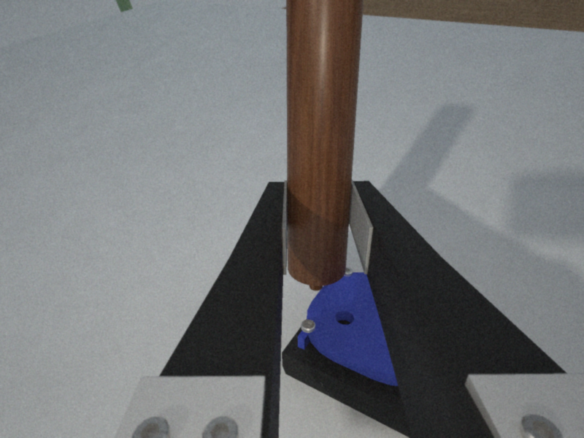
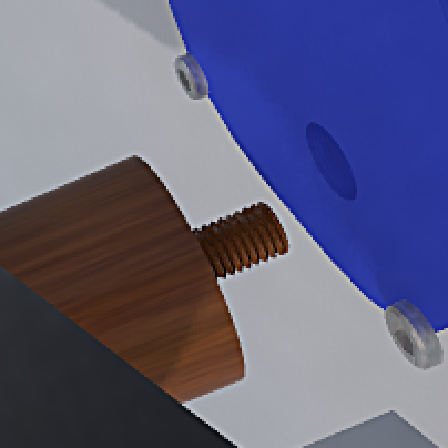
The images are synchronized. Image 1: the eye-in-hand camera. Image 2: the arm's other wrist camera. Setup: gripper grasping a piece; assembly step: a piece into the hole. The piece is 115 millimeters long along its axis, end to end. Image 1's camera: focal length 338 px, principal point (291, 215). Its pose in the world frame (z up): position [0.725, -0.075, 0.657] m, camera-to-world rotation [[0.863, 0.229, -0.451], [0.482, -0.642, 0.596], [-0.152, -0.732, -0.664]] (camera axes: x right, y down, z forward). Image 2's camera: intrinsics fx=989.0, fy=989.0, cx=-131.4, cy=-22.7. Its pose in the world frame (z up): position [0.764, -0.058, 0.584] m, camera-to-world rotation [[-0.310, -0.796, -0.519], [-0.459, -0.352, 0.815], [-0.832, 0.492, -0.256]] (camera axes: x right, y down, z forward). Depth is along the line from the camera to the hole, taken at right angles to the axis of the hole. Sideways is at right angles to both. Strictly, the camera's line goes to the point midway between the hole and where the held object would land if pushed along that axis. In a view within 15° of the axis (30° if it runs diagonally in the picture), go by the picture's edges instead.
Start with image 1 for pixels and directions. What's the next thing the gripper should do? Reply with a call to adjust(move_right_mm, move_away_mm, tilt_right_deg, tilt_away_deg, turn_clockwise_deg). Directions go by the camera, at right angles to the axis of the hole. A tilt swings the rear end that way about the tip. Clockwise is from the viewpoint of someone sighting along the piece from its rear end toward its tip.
adjust(12.6, -15.1, 0, 0, 0)
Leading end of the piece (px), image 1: (315, 286)
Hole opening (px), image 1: (344, 317)
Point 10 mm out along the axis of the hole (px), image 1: (346, 298)
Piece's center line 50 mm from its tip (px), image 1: (319, 181)
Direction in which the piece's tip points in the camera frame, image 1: [0.01, 0.88, 0.47]
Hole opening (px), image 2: (330, 161)
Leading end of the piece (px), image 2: (274, 226)
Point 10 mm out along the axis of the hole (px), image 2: (228, 202)
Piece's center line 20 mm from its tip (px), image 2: (102, 296)
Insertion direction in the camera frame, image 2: [0.93, -0.37, 0.02]
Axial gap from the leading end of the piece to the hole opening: 1.8 mm
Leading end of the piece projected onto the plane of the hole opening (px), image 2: (290, 220)
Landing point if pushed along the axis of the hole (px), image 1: (315, 290)
